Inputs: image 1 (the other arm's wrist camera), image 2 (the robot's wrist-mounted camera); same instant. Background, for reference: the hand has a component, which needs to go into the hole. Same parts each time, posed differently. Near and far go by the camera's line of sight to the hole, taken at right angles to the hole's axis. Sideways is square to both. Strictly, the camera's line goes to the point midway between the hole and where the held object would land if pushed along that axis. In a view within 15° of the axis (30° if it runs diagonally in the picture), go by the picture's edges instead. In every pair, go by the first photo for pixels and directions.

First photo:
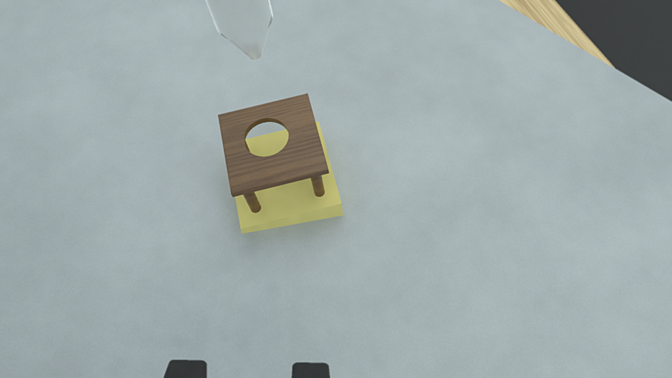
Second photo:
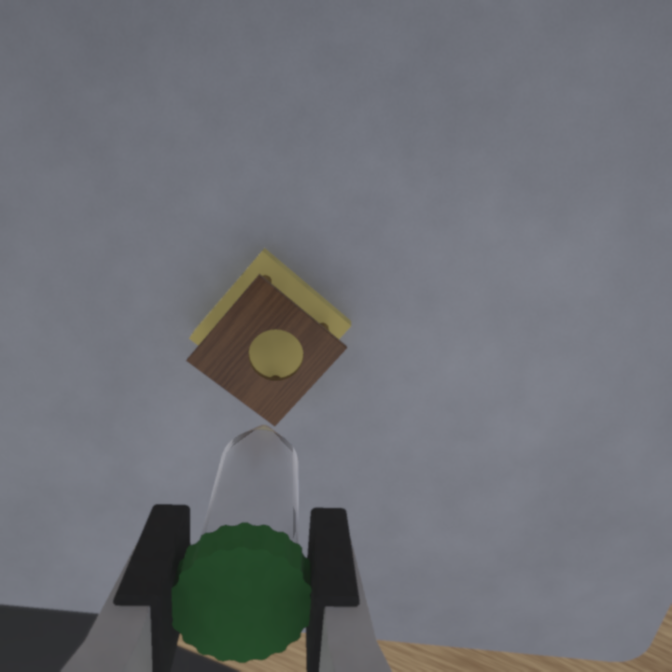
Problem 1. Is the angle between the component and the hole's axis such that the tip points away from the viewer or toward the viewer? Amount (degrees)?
0°

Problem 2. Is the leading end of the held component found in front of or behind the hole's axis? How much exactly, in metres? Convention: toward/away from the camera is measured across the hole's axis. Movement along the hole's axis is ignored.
0.0020 m behind
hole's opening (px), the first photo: [265, 136]
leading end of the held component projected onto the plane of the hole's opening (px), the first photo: [277, 129]
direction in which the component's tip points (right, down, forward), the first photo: [0.08, 0.46, 0.89]

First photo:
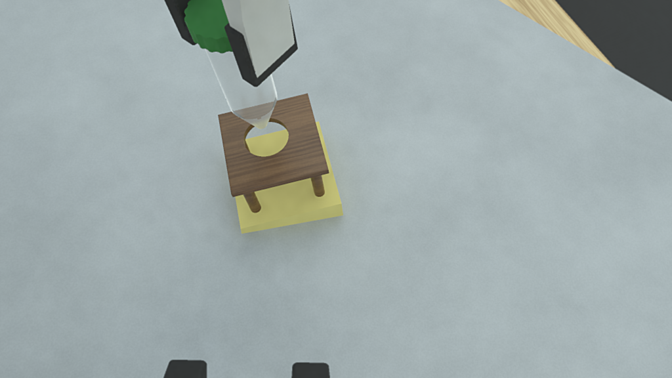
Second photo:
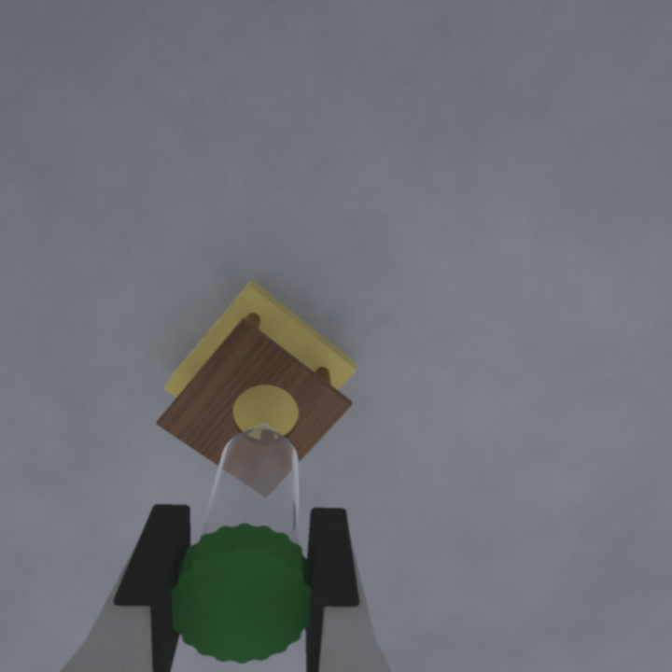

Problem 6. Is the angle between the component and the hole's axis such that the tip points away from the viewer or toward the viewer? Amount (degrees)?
0°

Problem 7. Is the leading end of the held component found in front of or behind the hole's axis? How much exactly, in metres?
0.0000 m
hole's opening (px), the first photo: [265, 136]
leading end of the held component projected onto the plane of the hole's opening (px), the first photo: [265, 136]
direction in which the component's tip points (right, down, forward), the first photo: [0.07, 0.46, 0.88]

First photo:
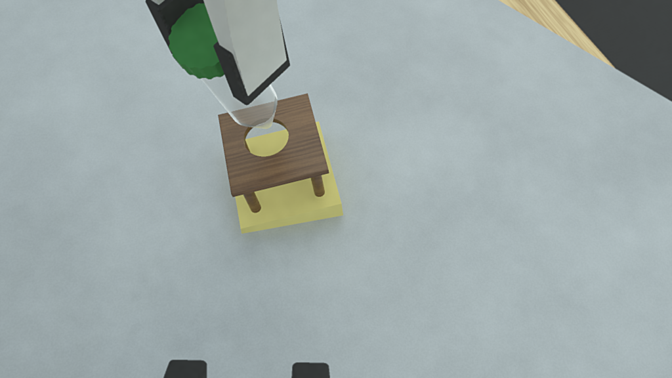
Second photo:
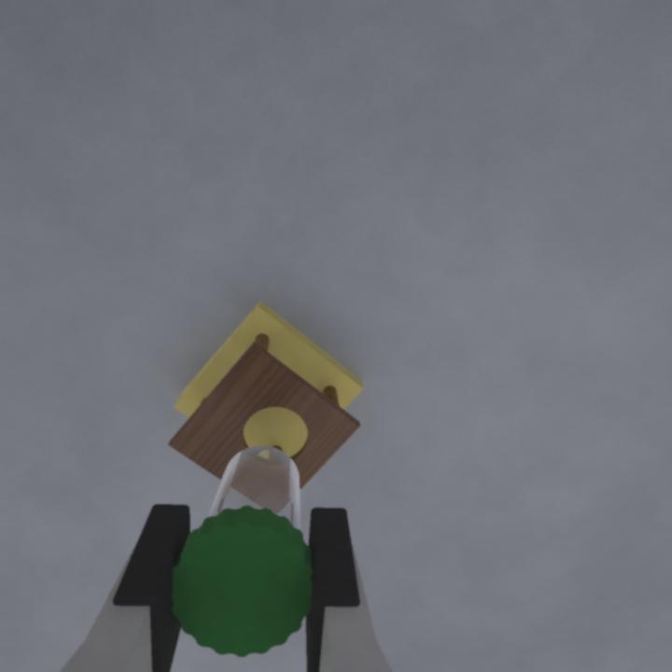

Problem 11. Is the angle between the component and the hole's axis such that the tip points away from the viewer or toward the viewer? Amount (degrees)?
6° away

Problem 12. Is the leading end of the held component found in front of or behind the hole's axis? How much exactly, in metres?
0.0014 m in front
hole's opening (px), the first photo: [265, 136]
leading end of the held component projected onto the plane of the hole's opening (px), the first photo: [271, 137]
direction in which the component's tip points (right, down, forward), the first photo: [0.18, 0.32, 0.93]

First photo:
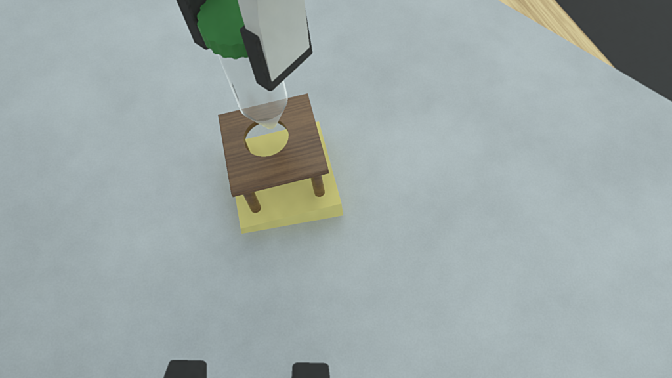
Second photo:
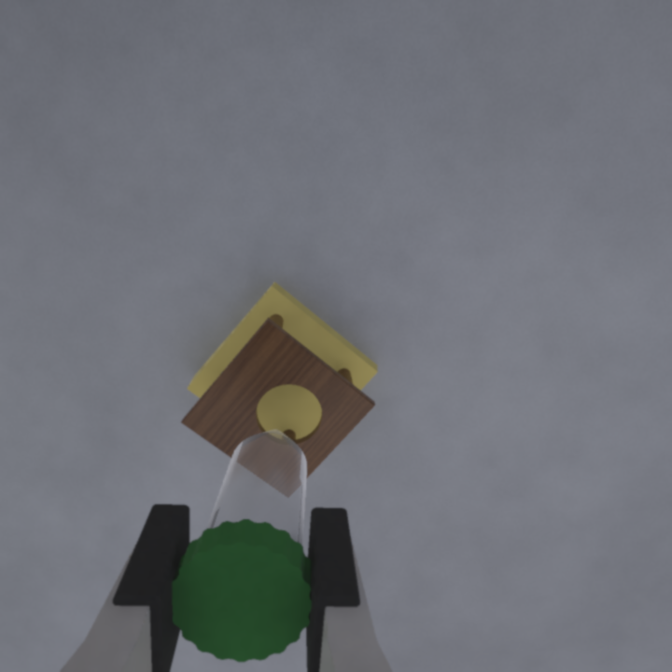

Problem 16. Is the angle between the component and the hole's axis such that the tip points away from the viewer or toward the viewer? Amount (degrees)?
2° away

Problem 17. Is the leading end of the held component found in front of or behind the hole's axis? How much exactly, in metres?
0.0019 m in front
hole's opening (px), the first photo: [265, 136]
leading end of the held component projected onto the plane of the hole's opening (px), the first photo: [275, 137]
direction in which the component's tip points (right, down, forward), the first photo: [0.06, 0.43, 0.90]

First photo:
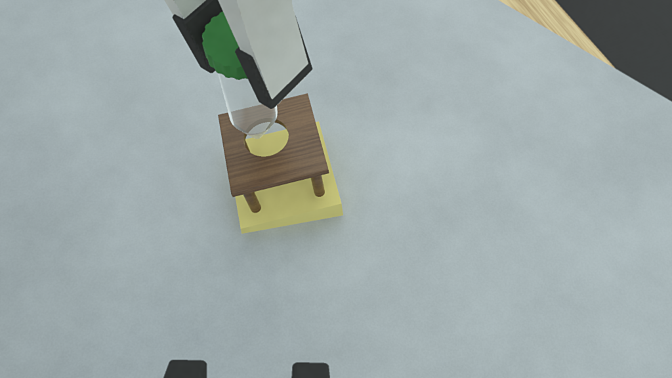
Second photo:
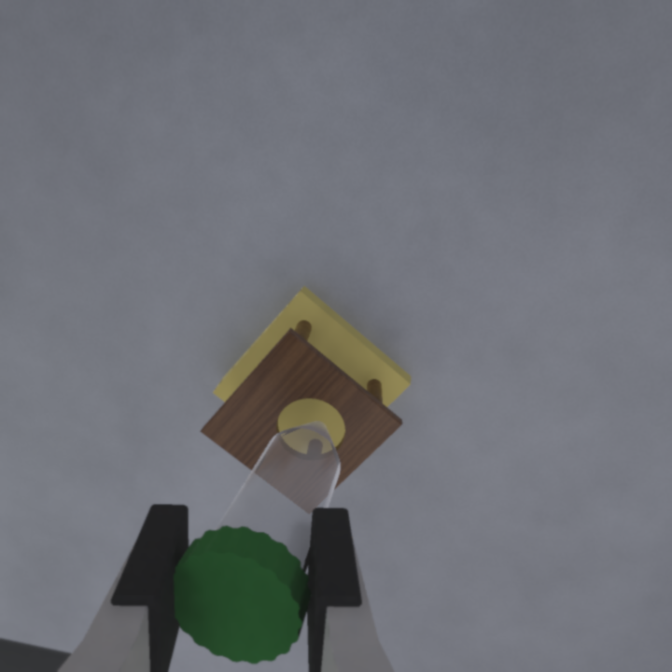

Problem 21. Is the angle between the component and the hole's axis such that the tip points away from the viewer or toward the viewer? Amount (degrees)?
6° away
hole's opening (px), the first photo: [265, 136]
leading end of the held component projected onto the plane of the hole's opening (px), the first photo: [258, 137]
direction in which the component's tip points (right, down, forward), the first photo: [-0.05, 0.40, 0.91]
